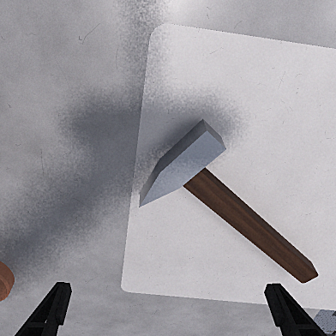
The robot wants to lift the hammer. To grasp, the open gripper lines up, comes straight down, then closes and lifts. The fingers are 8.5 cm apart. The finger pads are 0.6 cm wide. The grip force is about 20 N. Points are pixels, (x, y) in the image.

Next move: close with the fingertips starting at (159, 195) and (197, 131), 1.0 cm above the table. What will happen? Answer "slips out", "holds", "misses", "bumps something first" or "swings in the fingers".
bumps something first
